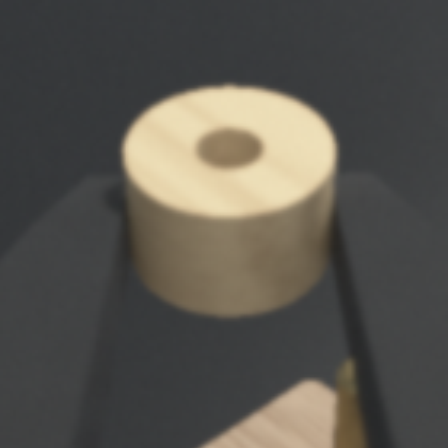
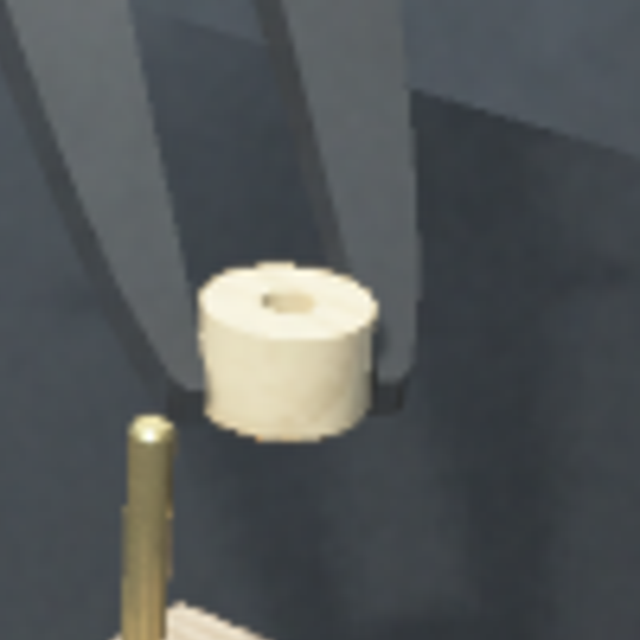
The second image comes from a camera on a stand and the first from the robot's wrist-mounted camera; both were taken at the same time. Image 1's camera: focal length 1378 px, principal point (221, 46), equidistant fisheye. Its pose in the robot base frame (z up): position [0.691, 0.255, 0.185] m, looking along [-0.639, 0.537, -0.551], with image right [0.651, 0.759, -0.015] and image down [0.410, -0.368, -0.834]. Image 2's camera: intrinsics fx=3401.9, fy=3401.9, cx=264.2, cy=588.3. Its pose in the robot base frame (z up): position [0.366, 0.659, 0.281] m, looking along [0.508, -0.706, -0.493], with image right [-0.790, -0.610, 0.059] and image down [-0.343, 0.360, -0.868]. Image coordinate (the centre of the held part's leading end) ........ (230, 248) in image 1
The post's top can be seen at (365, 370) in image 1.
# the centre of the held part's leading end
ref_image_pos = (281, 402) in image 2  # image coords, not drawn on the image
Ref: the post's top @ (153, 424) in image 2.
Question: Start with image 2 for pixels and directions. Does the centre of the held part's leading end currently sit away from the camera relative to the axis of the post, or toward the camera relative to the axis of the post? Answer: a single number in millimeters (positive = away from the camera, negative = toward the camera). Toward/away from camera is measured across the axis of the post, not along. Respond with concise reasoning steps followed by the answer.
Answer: Image 2: bottom at (281, 402), post at (153, 424)
Image 1: bottom at (230, 248), post at (365, 370)
Let g be the gap along the axis, d the offset away from image 2's camera, and s the offset to the right in image 2
s ≈ 17.0 mm
In image 2 it looks 3.8 mm out along the axis: 0.89 g + 0.45 d - 0.01 s = 3.8
In image 1 it looks 12.7 mm out along the axis: 0.68 g - 0.73 d + 0.06 s = 12.7
Solving: g = 8.5 mm, d = -8.1 mm
Final answer: -8.1
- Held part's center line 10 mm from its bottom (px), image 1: (229, 180)
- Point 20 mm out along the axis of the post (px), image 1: (375, 238)
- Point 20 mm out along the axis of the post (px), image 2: (159, 290)
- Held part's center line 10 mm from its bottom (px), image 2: (286, 333)
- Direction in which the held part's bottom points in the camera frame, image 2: [-0.06, 0.87, 0.49]
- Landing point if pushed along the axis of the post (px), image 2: (277, 459)
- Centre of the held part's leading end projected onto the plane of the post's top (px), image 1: (231, 301)
